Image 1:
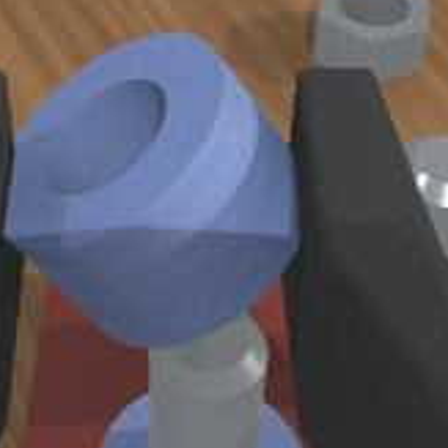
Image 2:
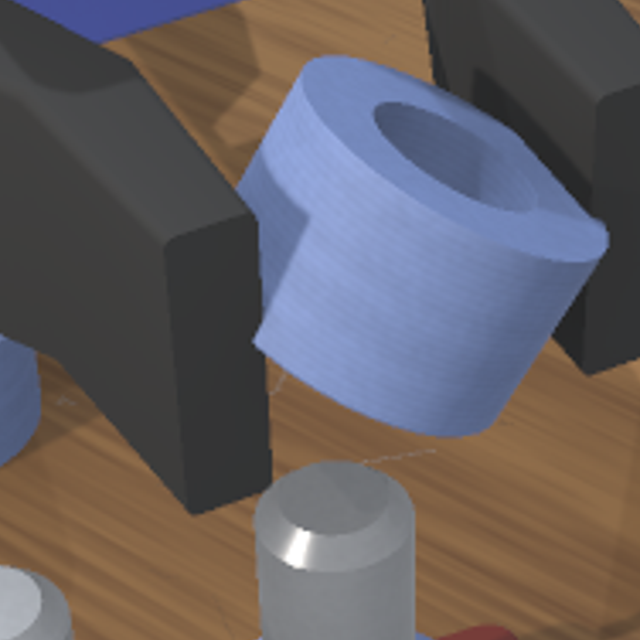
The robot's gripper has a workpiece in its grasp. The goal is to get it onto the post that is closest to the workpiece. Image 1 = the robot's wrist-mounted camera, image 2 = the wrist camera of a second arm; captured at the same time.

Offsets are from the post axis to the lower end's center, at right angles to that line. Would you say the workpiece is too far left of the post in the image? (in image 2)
No

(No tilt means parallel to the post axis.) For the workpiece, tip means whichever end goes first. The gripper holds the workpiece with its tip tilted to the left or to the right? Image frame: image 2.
The tip is tilted to the left.

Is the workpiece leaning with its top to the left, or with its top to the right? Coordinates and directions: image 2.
Top to the right

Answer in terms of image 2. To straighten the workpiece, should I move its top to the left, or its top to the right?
Top to the left

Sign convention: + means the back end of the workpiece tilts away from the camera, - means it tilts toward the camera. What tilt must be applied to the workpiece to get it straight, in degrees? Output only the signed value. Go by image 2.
-13

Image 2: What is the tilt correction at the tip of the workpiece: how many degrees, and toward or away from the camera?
13° away from the camera

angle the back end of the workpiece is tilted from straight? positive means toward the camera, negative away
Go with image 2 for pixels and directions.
-13°
